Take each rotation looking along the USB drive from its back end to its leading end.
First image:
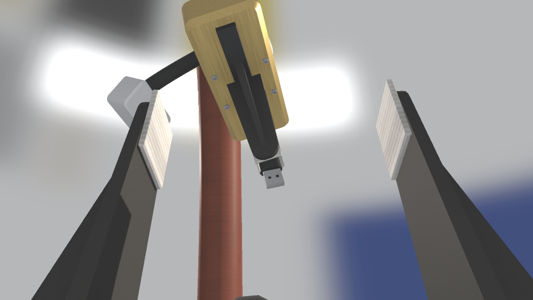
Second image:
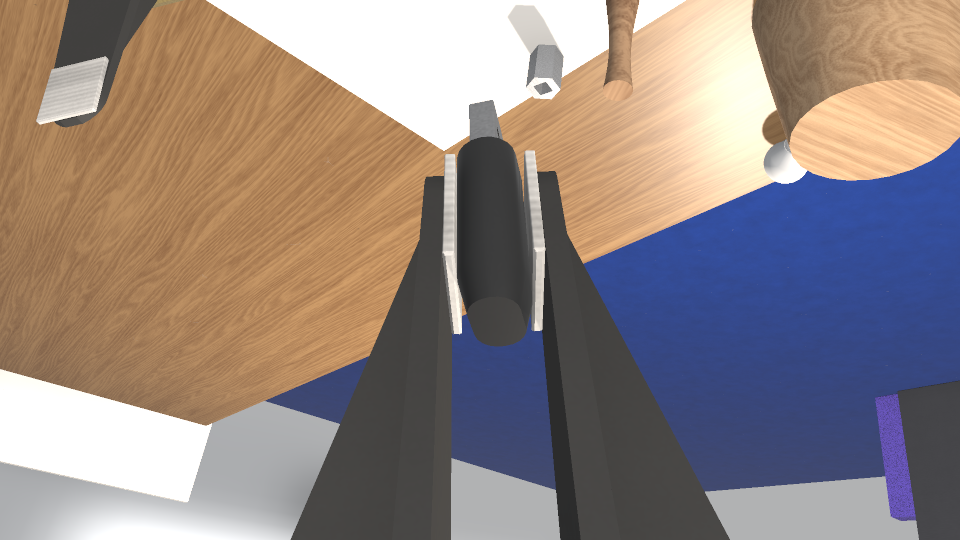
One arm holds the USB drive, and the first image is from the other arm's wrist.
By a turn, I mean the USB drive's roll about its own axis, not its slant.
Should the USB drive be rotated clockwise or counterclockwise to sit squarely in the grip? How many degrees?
Clockwise, 10°
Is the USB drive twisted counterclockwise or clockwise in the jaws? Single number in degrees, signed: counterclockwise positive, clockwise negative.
+10
